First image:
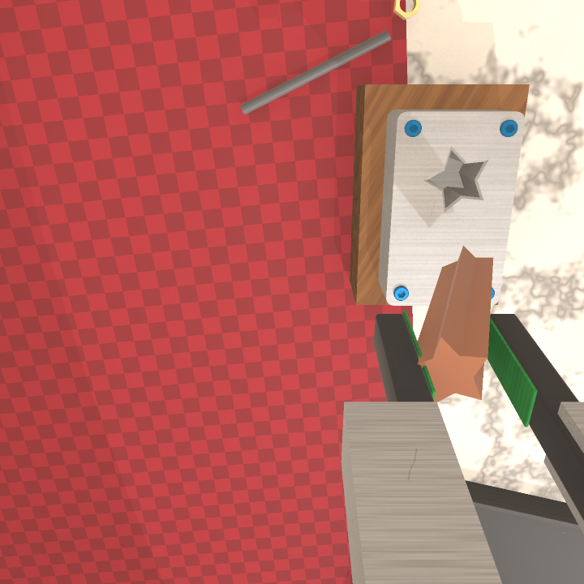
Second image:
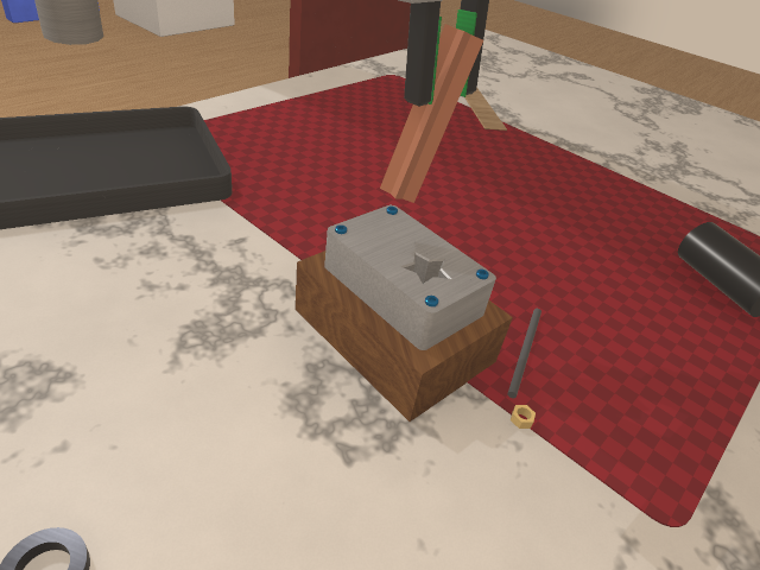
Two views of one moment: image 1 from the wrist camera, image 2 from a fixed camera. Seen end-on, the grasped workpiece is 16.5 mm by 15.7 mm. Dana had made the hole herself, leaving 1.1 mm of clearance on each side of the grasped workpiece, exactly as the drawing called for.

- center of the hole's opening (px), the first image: (458, 180)
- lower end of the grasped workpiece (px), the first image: (468, 269)
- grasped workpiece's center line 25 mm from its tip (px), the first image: (464, 296)
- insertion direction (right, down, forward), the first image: [0.00, -0.35, 0.94]
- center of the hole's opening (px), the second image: (427, 267)
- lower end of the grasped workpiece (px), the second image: (397, 194)
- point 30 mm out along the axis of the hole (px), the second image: (440, 211)
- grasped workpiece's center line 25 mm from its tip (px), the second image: (419, 141)
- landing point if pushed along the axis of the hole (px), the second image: (390, 238)
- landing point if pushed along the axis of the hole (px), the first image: (449, 249)
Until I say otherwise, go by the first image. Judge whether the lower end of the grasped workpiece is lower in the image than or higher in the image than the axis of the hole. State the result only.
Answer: lower
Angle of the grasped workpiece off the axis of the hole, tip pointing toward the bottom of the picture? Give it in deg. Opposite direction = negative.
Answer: -1
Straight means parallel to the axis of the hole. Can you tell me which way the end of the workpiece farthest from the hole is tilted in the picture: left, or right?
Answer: Left
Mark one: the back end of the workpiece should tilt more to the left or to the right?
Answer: right
